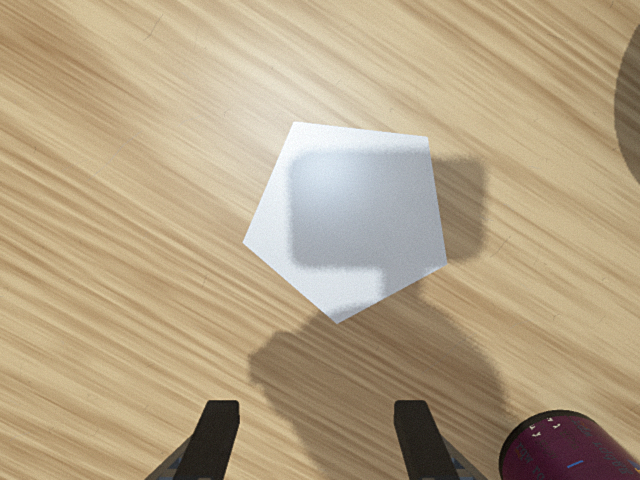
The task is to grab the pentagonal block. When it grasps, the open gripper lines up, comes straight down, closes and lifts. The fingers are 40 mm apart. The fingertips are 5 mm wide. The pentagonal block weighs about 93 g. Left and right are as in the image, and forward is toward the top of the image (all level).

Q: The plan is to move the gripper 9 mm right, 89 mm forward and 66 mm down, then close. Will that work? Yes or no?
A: No
